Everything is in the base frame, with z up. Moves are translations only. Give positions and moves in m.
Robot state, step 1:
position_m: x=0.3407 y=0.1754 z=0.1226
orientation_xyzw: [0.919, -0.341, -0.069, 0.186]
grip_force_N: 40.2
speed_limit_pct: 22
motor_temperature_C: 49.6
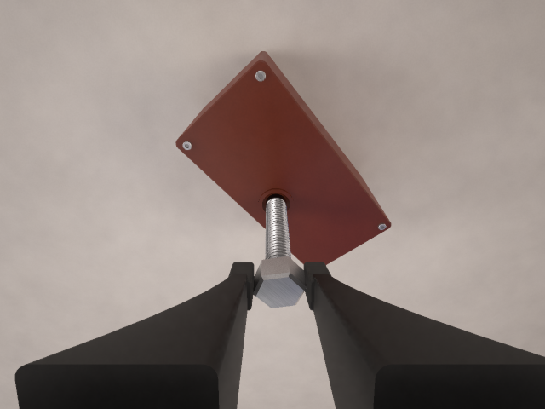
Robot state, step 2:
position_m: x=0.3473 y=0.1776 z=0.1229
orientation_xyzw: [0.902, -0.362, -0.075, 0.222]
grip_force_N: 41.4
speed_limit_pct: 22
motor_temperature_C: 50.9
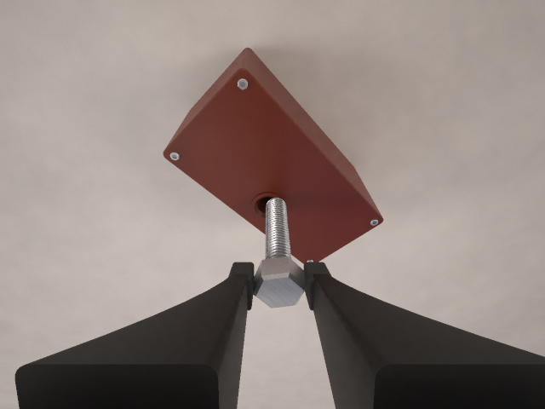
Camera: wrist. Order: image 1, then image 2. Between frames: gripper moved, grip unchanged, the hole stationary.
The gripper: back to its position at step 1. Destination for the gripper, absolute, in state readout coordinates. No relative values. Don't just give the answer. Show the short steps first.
Now at x=0.3473 y=0.1776 z=0.1229
Move by x=-0.0066 y=-0.0022 z=-0.0003
x: 0.3473 - 0.0066 = 0.3407
y: 0.1776 - 0.0022 = 0.1754
z: 0.1229 - 0.0003 = 0.1226
Answer: x=0.3407 y=0.1754 z=0.1226
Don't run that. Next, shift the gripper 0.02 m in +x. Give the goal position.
x=0.3673 y=0.1776 z=0.1229
